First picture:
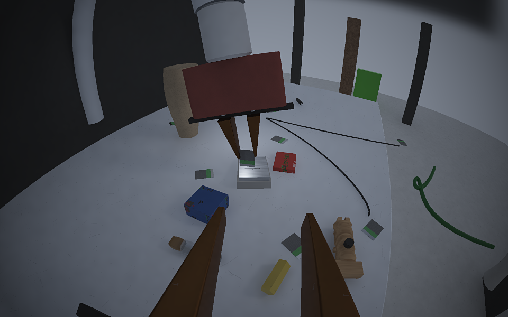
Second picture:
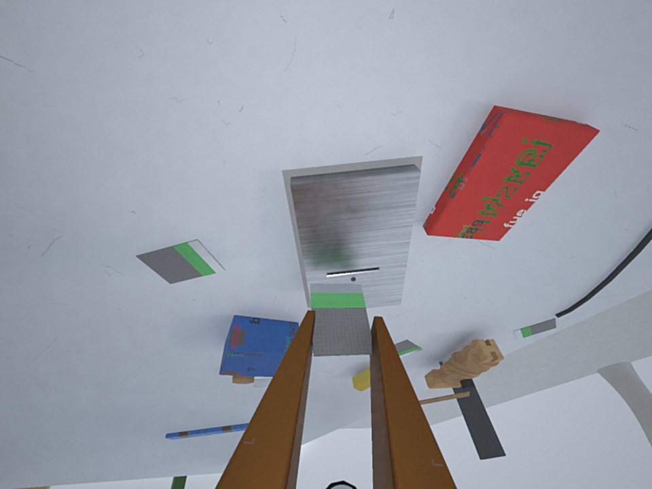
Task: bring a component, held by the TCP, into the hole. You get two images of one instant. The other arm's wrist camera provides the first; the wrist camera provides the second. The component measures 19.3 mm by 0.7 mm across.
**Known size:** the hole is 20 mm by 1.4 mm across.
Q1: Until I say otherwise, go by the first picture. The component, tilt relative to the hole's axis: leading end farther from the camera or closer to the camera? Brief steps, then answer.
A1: If it were straight, the component would be seen about 62° from end-on
It's seen about 52° from end-on
Its rear end leans 62 - 52 = 10° closer to the camera, so its leading end points farther from the camera
So: farther

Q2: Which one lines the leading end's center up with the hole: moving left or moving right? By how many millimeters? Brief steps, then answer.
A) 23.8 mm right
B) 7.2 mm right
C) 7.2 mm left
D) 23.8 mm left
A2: Leading end at (247,166), hole at (252,168)
Gap along the axis ≈ 3.9 mm
Pushed straight in, it lands at (247,169)
Its miss has a component of 5.4 px left
Scale that way ≈ 0.75 px/mm
Offset = 5.4 / 0.75 = 7.2 mm
So: B

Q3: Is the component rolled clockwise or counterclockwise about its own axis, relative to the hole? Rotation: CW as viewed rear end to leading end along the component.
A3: clockwise

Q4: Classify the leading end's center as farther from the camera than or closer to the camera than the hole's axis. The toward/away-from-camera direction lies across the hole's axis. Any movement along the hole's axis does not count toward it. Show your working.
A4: The first picture: leading end at (247,166), hole at (252,168)
The second picture: leading end at (335,284), hole at (353,271)
Let g be the gap along the axis, d the offset away from the first picture's camera, and s the offset to the right in the first picture
s ≈ -7.1 mm
In the first picture it looks 2.7 mm out along the axis: 0.88 g + 0.47 d + 0.01 s = 2.7
In the second picture it looks 3.0 mm out along the axis: 0.7 g - 0.7 d + 0.12 s = 3.0
Solving: g = 4.0 mm, d = -1.5 mm
So: closer

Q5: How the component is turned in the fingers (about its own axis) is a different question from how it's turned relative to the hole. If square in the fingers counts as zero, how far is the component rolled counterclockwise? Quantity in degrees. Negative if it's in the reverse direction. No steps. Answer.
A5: -7
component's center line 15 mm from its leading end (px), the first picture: (247,157)
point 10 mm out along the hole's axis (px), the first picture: (252,161)
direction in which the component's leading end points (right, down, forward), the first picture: [0.00, 0.82, 0.58]
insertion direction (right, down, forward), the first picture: [-0.01, 0.91, 0.42]
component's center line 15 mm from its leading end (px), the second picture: (340,321)
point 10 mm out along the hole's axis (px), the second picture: (357,291)
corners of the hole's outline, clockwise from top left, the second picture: (326,273), (379,267), (379,270), (327,276)
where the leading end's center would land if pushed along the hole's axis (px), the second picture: (334,276)
